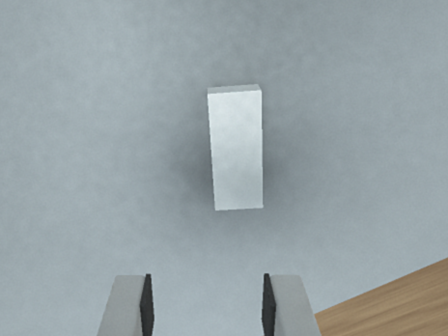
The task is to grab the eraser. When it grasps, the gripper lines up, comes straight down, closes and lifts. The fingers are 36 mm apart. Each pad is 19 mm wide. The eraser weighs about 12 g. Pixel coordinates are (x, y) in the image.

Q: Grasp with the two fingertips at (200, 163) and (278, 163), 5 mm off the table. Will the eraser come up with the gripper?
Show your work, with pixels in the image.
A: Way in: clear.
The fingers overlap it by 7 mm from their tips.
Width at the pads: 22 mm
Once gripped, the pads press on it head-on.
Weight: about 12 g
Center of mass: (235, 149), 7 mm horizontally from the middle of where it's gripped
The pads can hold that.
Answer: Yes
